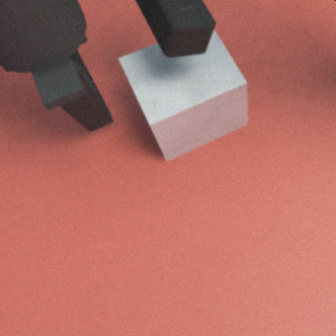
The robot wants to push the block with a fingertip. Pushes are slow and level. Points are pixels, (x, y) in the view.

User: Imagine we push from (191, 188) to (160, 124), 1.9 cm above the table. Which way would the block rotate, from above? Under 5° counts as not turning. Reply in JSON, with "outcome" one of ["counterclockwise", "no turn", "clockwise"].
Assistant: {"outcome": "clockwise"}

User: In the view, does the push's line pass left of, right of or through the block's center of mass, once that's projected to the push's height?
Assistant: Left of it

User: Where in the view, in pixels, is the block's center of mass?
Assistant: (187, 93)

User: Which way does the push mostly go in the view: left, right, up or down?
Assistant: up
